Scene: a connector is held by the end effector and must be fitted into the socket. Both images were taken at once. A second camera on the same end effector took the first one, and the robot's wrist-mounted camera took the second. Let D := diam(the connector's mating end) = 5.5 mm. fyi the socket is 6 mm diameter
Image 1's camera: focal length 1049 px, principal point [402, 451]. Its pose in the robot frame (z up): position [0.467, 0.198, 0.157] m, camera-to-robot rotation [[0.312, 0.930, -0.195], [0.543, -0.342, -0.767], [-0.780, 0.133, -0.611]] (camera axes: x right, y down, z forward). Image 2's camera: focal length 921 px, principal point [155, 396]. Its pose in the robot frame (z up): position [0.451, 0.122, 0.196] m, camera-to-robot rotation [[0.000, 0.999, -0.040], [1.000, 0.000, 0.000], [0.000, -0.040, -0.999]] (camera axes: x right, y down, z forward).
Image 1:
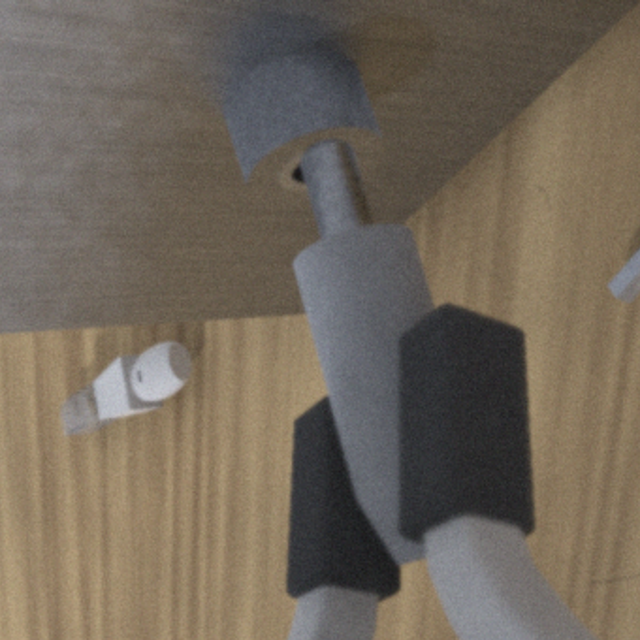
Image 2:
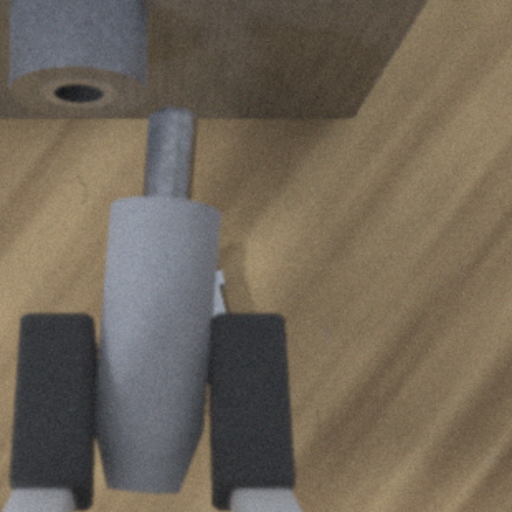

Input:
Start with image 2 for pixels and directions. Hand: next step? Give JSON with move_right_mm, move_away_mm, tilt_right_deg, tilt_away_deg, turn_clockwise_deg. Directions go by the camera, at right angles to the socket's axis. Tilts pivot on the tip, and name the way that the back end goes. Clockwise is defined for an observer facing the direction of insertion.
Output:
{"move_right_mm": -10.9, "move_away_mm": 7.6, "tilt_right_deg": 5, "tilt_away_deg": 0, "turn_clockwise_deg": 0}
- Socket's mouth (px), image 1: [316, 168]
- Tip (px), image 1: [324, 148]
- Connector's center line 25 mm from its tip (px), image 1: [391, 385]
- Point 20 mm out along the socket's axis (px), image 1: [370, 329]
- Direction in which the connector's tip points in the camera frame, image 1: [-0.27, -0.95, 0.13]
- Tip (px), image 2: [173, 113]
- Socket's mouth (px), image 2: [78, 93]
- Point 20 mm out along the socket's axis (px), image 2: [78, 260]
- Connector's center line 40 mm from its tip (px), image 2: [144, 472]
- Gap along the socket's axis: 5 mm
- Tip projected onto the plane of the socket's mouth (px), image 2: [173, 69]
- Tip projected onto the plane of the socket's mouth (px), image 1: [310, 105]

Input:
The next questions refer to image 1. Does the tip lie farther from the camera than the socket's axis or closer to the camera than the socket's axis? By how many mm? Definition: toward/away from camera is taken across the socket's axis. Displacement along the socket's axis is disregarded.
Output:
Closer, 13 mm

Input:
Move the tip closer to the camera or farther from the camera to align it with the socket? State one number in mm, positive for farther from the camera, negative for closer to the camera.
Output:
13
